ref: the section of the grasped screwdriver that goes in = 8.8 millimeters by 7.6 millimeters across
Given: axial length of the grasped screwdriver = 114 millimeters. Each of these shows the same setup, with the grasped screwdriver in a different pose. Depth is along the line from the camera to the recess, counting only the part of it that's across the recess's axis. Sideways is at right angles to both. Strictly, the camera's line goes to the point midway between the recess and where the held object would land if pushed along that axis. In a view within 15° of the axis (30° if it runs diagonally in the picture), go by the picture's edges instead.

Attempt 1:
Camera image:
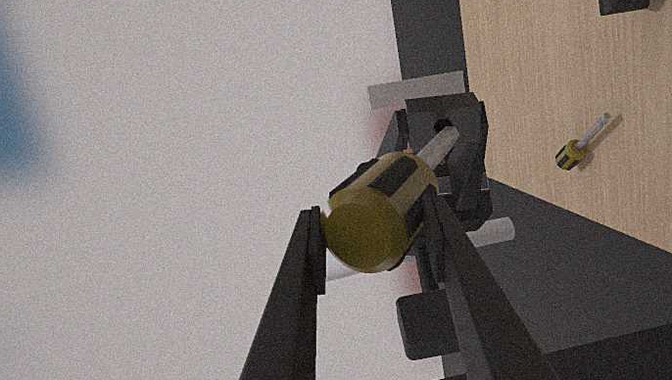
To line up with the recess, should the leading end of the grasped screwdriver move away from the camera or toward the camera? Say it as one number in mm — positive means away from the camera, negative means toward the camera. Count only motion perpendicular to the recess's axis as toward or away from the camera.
1.1
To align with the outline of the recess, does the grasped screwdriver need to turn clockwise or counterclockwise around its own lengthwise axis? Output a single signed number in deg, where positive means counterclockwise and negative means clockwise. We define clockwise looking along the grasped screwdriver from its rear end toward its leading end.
0
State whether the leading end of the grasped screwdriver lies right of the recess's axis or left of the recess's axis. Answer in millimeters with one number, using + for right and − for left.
1.7
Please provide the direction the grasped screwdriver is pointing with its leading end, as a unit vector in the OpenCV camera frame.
[0.38, -0.33, 0.87]
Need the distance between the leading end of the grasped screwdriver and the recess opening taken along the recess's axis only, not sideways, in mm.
11.0 mm

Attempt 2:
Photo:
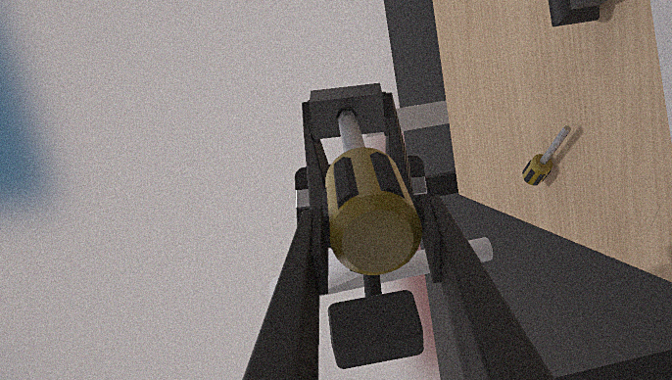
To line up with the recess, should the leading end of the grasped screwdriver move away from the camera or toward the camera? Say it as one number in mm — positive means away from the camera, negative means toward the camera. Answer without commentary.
0.1
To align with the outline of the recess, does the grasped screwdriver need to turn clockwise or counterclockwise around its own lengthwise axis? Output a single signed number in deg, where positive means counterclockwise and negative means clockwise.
6
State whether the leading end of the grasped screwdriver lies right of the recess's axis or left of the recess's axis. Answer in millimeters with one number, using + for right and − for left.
0.0
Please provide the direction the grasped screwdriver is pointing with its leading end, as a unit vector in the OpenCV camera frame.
[-0.09, -0.41, 0.91]
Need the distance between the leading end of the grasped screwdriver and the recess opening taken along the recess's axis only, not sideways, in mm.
2.1 mm

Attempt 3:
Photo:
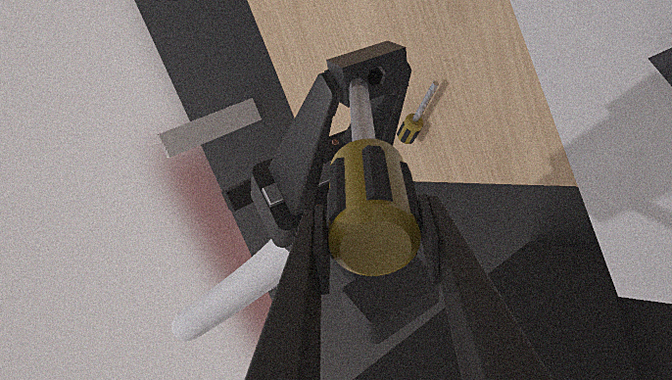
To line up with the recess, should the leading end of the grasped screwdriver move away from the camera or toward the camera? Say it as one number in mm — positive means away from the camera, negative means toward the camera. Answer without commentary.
8.2
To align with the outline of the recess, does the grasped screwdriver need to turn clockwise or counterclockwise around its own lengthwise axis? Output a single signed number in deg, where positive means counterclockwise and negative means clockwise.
-9
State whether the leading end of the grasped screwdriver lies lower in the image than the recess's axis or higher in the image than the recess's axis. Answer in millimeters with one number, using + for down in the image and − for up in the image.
7.3
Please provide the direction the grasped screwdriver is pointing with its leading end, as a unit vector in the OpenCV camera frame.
[-0.04, -0.55, 0.84]
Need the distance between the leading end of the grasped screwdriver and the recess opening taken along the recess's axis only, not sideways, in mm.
1.9 mm

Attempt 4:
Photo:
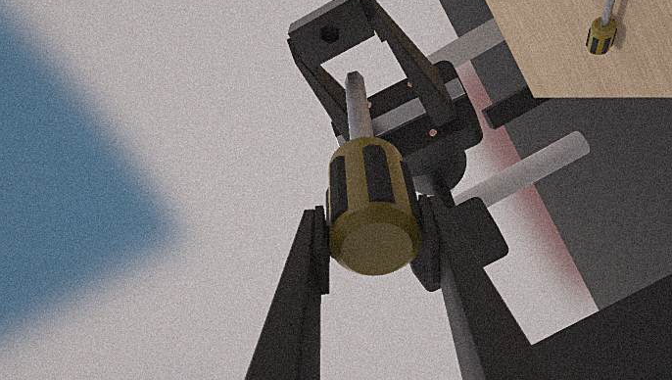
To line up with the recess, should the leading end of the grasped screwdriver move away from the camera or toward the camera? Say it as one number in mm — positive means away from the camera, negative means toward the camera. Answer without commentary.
-17.3
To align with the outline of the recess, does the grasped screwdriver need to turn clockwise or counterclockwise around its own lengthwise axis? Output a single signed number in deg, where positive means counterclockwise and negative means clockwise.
13
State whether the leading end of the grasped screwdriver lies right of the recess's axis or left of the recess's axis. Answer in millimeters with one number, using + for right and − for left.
10.0
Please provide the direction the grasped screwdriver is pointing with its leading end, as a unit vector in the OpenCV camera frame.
[-0.06, -0.57, 0.82]
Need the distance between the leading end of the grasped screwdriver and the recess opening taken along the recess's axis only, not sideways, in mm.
10.6 mm

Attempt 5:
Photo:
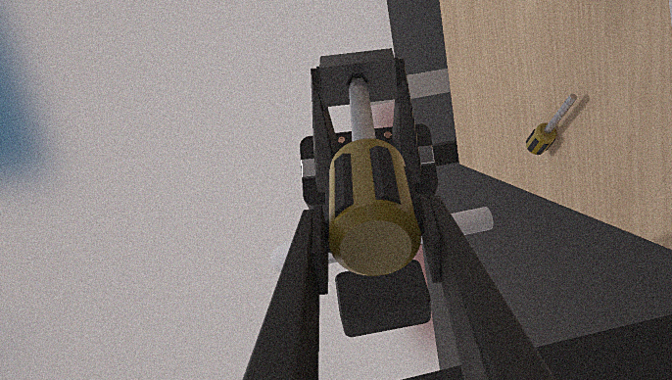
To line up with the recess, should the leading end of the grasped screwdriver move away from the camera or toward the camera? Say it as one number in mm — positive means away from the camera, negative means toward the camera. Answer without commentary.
0.0
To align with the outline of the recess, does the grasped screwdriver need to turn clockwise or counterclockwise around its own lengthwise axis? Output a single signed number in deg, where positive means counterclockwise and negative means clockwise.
0
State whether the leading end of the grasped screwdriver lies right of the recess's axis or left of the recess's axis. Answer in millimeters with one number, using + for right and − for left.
0.0
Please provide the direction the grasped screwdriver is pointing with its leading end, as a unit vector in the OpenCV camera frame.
[-0.04, -0.55, 0.84]
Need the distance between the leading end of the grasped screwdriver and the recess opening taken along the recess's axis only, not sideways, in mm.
2.9 mm

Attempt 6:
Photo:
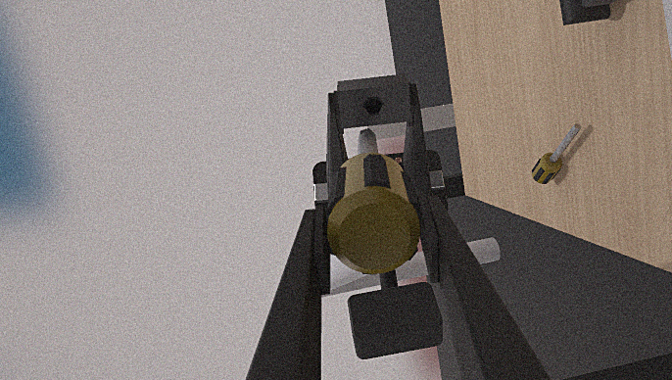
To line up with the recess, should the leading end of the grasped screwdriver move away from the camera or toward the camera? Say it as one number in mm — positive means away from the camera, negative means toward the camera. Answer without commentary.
-11.0
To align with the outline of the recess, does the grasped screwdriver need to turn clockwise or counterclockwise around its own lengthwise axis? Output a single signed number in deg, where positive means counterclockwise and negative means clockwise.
-12
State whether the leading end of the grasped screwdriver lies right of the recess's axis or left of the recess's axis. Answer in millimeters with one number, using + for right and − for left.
-5.4
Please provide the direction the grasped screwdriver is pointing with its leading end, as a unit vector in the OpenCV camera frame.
[0.00, -0.32, 0.95]
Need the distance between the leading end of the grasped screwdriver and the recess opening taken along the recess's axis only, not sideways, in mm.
9.6 mm

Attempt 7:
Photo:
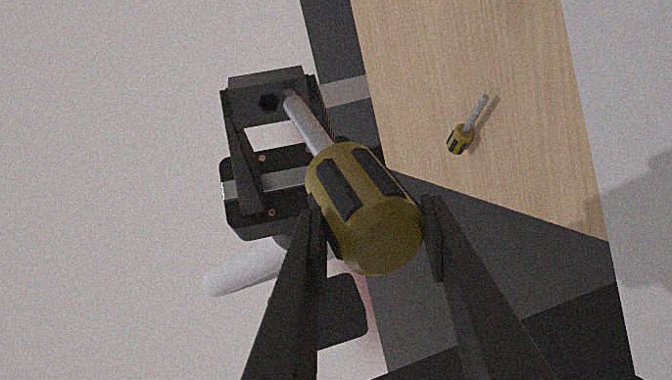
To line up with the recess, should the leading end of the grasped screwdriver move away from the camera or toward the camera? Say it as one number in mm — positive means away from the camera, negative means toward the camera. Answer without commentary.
2.2
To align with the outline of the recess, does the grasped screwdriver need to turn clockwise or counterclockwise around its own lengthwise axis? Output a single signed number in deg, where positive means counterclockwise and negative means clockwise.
2
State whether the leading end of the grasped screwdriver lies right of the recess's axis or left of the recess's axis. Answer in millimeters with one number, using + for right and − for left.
8.5
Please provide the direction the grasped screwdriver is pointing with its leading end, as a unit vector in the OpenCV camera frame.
[-0.35, -0.49, 0.80]
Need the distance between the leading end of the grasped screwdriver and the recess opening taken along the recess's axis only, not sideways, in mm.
0.7 mm

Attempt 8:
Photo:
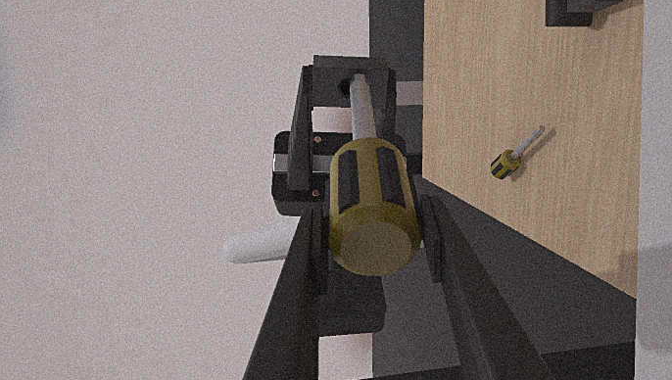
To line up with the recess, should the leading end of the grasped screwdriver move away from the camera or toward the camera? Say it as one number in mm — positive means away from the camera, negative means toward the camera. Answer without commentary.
3.4
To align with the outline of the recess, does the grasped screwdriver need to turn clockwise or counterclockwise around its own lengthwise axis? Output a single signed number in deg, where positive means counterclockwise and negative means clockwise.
-1
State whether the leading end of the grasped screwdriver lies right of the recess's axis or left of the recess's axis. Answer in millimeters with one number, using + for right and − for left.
5.0
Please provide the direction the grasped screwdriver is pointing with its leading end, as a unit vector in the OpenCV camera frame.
[-0.04, -0.56, 0.83]
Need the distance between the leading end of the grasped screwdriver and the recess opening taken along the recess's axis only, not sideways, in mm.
1.9 mm
